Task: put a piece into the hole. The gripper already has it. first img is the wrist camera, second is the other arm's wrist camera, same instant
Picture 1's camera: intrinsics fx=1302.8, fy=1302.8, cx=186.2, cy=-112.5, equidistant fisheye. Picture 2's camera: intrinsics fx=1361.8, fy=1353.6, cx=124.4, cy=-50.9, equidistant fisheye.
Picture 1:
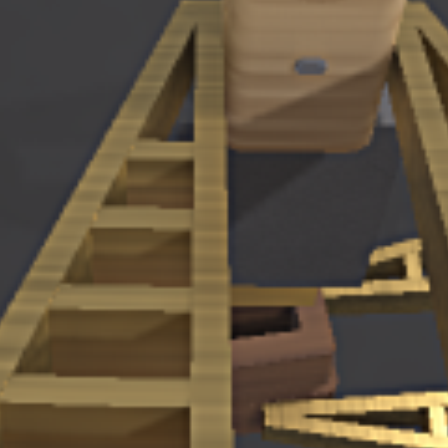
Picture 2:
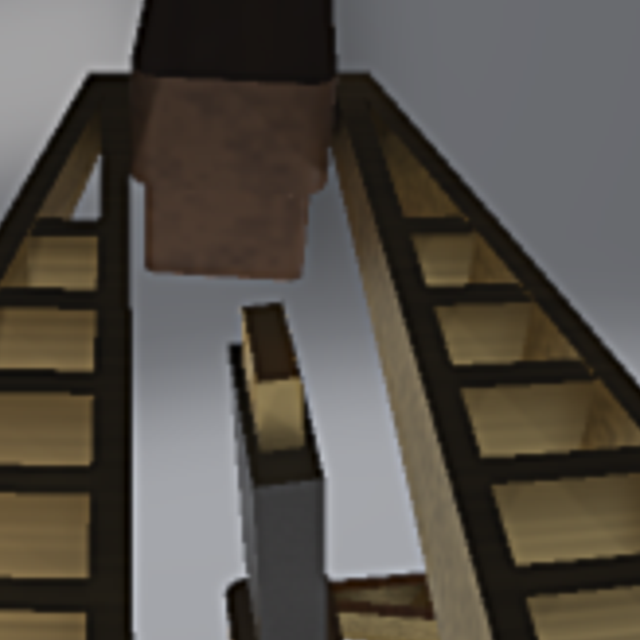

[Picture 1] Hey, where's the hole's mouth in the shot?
(249, 319)

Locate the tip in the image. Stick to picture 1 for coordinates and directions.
(263, 291)

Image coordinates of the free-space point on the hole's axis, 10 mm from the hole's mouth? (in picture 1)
(252, 288)

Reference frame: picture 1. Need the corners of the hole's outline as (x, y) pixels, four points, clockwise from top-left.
(197, 308), (294, 296), (301, 330), (203, 343)

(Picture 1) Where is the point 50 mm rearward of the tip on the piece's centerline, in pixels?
(291, 109)

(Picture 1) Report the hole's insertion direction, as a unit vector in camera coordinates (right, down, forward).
[-0.01, 0.74, 0.67]

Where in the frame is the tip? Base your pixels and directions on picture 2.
(269, 341)

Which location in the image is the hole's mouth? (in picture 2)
(227, 207)

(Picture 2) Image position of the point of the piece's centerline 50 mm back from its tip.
(282, 603)

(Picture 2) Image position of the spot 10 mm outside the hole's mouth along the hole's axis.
(223, 279)

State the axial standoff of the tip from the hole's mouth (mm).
18.6 mm

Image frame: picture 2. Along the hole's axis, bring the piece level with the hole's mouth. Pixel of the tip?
(281, 211)

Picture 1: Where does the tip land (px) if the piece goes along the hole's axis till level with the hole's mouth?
(256, 350)

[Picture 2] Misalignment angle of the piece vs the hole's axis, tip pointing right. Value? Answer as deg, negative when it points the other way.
-6

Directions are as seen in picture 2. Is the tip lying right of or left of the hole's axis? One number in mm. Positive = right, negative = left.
5.7

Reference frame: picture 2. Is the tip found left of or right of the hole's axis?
right

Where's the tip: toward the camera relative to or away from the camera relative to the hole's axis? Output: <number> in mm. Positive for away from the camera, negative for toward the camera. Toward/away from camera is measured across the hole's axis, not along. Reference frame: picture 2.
-0.1

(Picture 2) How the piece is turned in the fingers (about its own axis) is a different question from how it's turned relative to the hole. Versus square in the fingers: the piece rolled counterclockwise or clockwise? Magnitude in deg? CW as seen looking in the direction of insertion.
0 degrees

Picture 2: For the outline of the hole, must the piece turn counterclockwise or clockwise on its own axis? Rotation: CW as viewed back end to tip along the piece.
counterclockwise

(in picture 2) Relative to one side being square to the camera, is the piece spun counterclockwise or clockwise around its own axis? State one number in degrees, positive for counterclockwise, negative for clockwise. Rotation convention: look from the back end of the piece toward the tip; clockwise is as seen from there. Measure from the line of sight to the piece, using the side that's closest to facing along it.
-6

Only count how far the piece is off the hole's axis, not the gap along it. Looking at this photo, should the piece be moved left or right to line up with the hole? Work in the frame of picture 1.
It should be moved left.

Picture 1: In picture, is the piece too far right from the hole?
Yes
